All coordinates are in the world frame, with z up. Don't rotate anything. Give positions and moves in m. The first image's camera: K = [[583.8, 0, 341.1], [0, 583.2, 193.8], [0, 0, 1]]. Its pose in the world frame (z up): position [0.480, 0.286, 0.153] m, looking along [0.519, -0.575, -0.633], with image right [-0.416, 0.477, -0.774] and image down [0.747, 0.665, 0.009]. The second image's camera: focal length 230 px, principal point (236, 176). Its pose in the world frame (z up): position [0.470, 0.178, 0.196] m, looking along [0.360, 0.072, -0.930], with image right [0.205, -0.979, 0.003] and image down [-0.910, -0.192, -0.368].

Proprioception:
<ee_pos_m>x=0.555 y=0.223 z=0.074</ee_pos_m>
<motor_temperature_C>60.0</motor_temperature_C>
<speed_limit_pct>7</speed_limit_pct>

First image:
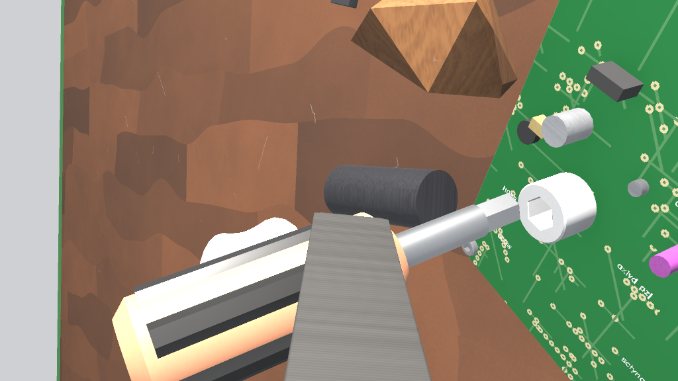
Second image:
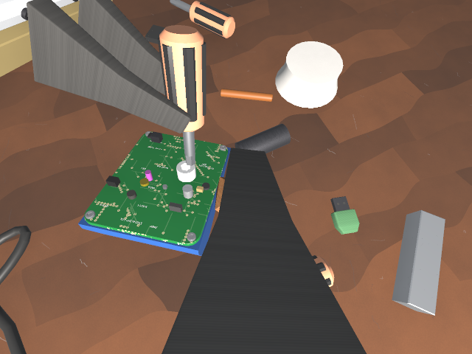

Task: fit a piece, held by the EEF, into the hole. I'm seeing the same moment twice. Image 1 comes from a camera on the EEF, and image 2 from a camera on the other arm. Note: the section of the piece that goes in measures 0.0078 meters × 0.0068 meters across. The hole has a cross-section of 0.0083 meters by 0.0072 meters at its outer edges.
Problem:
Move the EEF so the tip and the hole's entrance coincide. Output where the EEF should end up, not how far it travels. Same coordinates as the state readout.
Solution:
x=0.553 y=0.227 z=0.069
